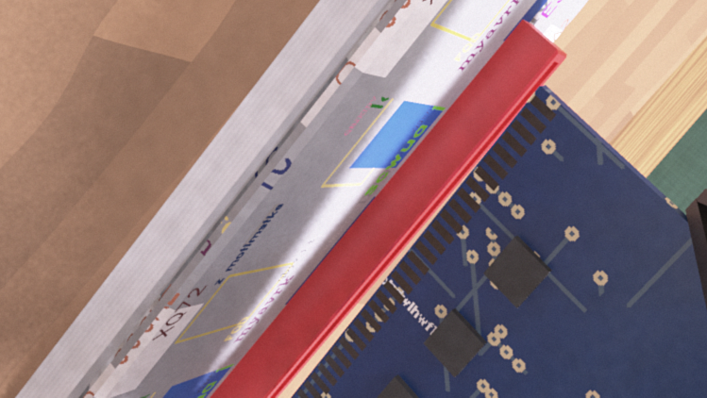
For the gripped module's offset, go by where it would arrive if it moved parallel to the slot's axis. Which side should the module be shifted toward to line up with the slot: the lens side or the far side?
the far side
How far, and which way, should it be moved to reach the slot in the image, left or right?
3.3 mm right
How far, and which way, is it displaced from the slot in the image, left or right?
3.3 mm left
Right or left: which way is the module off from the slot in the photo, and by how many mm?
Left, 3.3 mm
